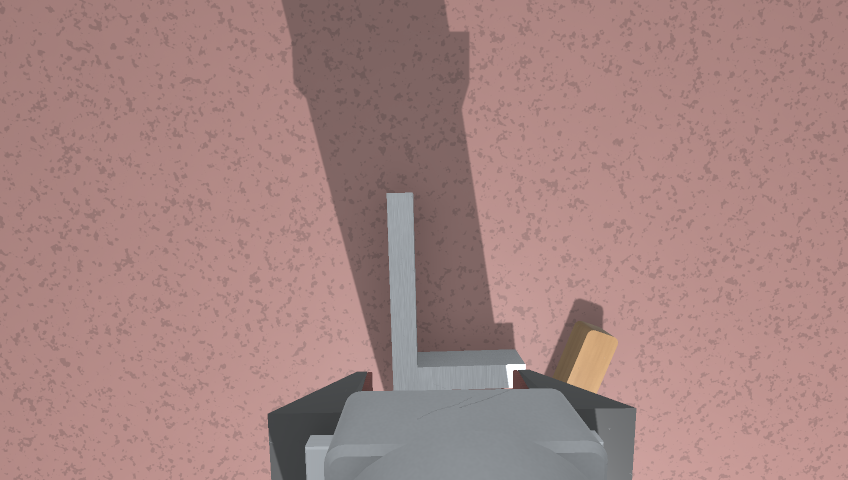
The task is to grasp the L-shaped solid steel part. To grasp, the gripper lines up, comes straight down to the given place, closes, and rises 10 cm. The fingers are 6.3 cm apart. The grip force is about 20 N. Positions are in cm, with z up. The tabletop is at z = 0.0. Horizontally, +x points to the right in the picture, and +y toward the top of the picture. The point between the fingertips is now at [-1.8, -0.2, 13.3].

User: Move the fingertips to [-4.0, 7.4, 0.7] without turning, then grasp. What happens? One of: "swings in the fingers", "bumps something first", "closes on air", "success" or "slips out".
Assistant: swings in the fingers

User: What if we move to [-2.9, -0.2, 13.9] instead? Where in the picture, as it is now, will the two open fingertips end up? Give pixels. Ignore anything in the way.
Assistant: [345, 389] and [491, 387]

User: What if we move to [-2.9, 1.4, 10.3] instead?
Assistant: [359, 325] and [477, 324]
